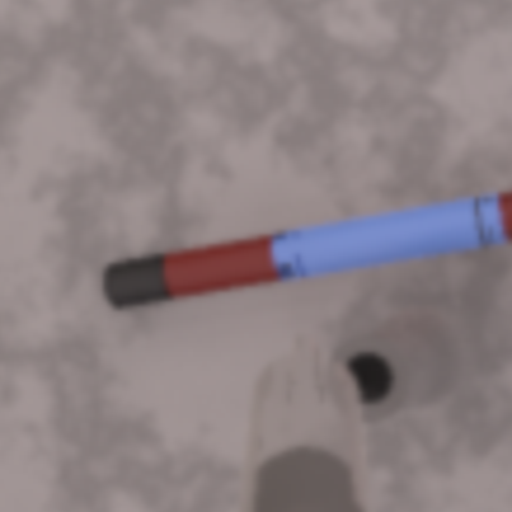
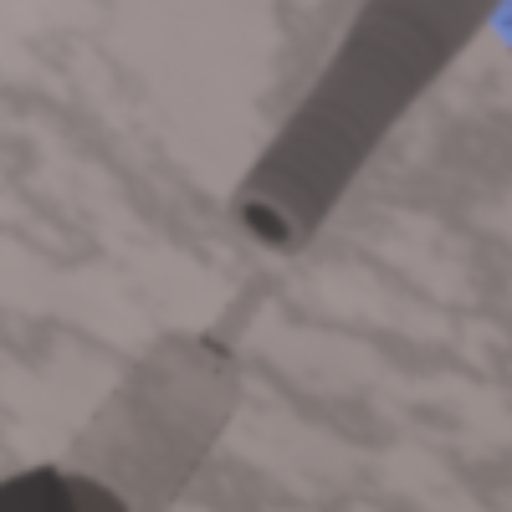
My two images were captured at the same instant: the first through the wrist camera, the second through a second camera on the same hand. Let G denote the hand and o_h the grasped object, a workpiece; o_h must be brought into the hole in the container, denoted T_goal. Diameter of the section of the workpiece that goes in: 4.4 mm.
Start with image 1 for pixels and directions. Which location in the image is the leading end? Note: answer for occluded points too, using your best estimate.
[305, 346]
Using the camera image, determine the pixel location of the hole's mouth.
[367, 378]
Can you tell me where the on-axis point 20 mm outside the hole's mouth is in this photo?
[340, 389]
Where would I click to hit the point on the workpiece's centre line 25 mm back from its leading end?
[305, 413]
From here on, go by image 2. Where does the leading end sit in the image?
[261, 282]
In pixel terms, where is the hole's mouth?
[266, 222]
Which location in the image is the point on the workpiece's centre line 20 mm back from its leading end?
[200, 366]
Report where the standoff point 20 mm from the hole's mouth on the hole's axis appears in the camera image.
[185, 332]
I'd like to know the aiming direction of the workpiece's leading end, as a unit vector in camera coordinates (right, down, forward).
[0.50, -0.44, 0.75]
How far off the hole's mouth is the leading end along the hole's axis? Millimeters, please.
3 mm
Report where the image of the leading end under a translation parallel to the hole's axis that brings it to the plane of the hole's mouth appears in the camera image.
[273, 266]
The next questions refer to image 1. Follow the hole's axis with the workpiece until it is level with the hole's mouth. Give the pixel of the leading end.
[310, 345]
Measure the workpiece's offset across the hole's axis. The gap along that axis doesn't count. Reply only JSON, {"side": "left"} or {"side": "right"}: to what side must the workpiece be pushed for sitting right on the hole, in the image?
{"side": "right"}
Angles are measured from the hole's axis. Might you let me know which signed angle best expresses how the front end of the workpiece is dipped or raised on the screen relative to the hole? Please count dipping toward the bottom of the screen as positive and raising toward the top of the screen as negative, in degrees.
-16°
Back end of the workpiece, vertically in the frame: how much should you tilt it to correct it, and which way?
16°, up
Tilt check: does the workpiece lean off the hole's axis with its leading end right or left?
Left
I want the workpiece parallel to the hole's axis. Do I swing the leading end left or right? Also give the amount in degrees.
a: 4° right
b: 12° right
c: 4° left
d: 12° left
b
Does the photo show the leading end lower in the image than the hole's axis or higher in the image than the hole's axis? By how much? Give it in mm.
4 mm higher
